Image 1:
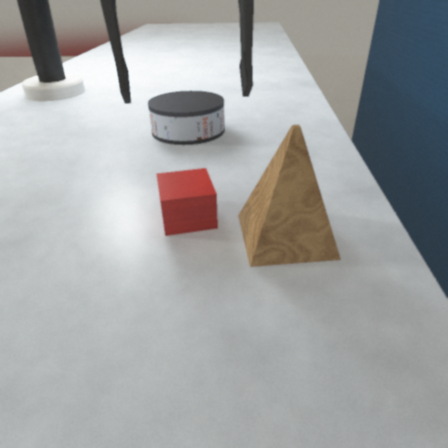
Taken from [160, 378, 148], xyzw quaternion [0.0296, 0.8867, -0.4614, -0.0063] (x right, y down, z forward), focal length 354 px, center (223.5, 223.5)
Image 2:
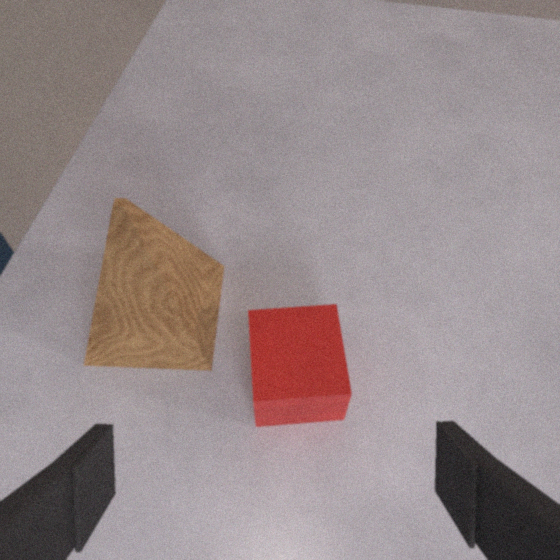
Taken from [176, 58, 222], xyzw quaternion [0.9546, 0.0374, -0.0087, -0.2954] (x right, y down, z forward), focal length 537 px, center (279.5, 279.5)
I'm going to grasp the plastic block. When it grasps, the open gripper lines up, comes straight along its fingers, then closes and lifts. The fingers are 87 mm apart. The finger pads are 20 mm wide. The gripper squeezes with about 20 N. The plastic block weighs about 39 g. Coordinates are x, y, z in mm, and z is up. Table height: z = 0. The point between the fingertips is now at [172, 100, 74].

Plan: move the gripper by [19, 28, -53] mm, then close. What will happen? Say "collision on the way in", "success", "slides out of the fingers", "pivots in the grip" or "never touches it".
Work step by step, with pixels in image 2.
Open fingertips: [216, 429] and [444, 427]
Their height above the table: 21 mm
Way in: clear.
Between the pads: nothing. They close 1 mm short of it.
Answer: never touches it
